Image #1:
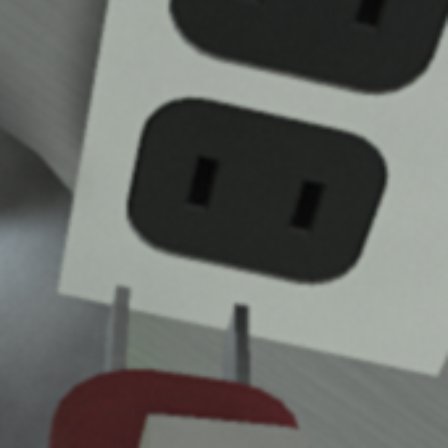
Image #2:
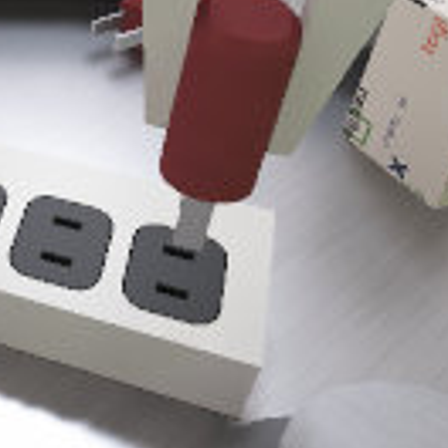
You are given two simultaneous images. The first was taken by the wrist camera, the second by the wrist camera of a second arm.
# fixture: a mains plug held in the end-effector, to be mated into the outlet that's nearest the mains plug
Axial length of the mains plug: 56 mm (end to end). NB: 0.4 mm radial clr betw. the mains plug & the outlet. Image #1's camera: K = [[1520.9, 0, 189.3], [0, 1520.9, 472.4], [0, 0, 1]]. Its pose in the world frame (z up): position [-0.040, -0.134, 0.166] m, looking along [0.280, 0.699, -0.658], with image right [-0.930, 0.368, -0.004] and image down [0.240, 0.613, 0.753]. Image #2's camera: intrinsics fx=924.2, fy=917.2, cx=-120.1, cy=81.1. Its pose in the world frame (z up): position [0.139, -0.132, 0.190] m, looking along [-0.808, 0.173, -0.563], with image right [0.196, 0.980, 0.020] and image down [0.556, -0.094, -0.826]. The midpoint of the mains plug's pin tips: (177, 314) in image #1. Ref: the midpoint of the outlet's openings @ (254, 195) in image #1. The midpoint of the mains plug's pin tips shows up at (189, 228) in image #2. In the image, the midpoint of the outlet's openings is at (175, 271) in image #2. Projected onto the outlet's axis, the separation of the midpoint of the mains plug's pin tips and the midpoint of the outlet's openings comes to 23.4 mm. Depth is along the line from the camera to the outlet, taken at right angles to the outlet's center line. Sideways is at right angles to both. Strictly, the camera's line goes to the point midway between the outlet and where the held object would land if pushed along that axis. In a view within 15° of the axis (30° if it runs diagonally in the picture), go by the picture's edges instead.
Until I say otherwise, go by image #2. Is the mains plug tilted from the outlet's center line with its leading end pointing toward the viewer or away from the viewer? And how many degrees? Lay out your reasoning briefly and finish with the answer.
Leading end at (189, 228)
50 mm back along its center line: (242, 41)
If it were straight, that would be at (241, 54)
The difference has a component of 14.5 px away from the viewer
At about 2.99 px/mm, that's 14.5 / 2.99 = 4.8 mm
Its back end leans asin(4.8 / 50) = 6° that way, so its leading end points toward the viewer
Answer: 6° toward
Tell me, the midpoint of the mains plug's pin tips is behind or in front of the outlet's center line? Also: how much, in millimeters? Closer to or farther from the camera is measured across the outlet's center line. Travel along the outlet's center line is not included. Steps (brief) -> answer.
Image #2: leading end at (189, 228), outlet at (175, 271)
Image #1: leading end at (177, 314), outlet at (254, 195)
Let g be the gap along the axis, d the offset away from image #2's camera, and s the offset to the right in image #2
s ≈ 0.3 mm
In image #2 it looks 10.4 mm out along the axis: 0.66 g + 0.75 d = 10.4
In image #1 it looks -6.6 mm across the axis (right is positive): 0.98 d - 0.2 s = -6.6
Solving: g = 23.3 mm, d = -6.7 mm
Answer: 6.7 mm in front
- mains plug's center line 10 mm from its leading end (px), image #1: (175, 380)
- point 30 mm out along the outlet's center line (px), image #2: (200, 187)
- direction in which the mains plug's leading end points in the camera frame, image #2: [-0.02, 0.82, 0.57]
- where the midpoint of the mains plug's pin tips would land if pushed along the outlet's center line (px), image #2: (170, 291)
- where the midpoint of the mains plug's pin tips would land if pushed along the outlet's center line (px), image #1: (199, 181)
